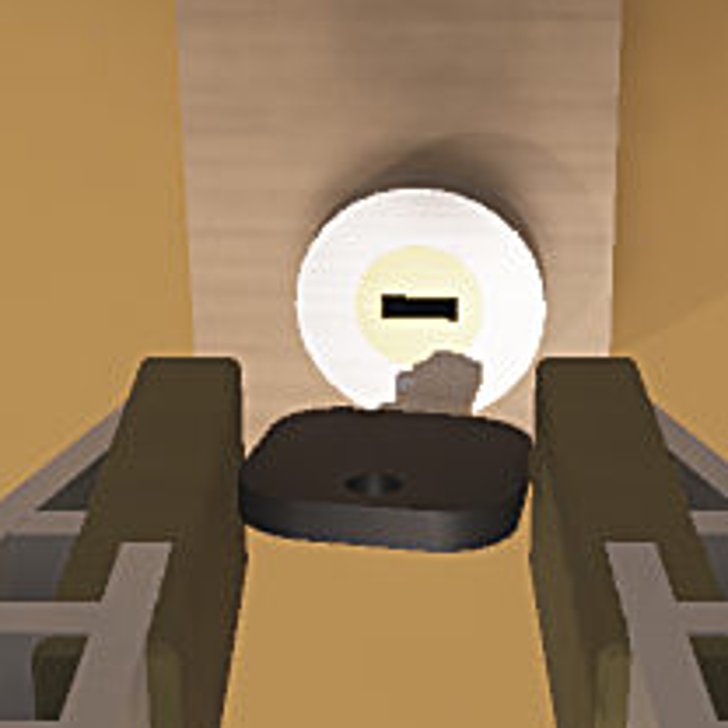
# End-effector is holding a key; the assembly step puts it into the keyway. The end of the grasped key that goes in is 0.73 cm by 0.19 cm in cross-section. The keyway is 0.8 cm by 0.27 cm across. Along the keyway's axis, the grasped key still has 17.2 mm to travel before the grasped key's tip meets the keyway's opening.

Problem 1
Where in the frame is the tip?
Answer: (447, 360)

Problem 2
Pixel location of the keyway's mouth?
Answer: (419, 307)

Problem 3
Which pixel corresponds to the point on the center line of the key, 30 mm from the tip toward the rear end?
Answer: (386, 479)

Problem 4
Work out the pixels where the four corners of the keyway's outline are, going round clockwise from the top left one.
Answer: (379, 294), (459, 296), (459, 321), (379, 319)

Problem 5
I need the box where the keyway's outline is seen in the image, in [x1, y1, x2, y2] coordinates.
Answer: [379, 294, 459, 321]

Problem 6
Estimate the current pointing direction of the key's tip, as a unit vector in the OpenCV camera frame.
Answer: [0.18, -0.24, 0.95]

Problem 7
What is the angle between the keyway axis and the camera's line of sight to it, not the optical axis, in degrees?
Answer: 22 degrees

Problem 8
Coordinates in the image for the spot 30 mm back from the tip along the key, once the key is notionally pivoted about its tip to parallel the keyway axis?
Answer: (417, 519)

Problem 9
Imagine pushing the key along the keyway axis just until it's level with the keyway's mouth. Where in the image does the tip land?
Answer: (460, 294)

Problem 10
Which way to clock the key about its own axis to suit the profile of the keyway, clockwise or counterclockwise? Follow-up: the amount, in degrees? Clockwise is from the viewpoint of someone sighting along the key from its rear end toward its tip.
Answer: Counterclockwise, 1 degree

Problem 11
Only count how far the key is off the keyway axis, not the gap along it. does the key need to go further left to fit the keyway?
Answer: yes

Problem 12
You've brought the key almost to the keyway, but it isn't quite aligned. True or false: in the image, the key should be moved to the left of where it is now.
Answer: True

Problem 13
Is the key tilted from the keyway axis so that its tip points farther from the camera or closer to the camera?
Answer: Farther

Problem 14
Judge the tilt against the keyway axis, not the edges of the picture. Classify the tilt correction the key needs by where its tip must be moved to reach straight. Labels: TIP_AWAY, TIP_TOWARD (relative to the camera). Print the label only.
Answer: TIP_TOWARD

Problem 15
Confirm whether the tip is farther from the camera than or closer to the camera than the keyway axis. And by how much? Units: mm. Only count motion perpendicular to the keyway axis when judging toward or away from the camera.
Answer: Closer, 2.4 mm
